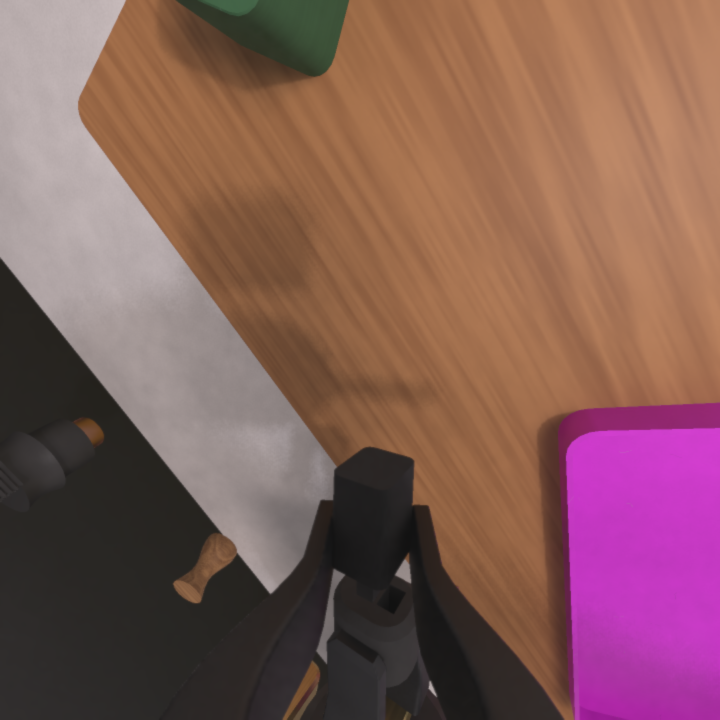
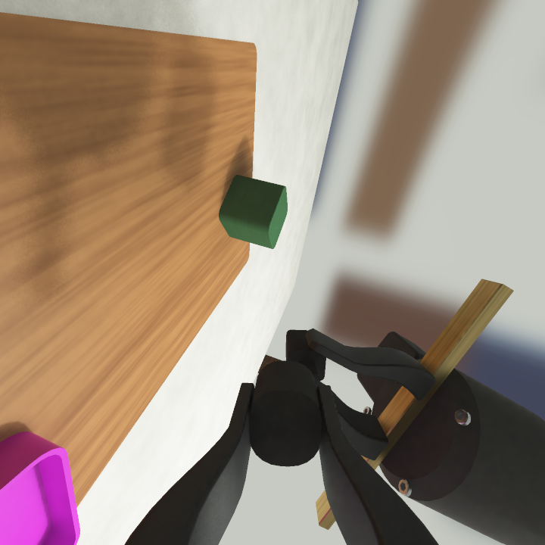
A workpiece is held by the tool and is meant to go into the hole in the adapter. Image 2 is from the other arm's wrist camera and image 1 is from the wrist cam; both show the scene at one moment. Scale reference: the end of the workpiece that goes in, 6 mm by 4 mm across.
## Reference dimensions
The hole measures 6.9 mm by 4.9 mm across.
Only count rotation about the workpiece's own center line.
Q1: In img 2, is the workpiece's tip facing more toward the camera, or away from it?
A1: toward
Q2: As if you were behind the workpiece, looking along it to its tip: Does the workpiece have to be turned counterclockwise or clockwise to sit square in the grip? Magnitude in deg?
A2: counterclockwise, 28 degrees
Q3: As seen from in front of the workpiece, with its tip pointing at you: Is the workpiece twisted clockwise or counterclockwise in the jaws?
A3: counterclockwise
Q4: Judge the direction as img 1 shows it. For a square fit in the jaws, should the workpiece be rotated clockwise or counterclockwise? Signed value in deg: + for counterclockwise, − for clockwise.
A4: 28
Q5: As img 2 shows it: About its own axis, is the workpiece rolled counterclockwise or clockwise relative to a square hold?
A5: counterclockwise
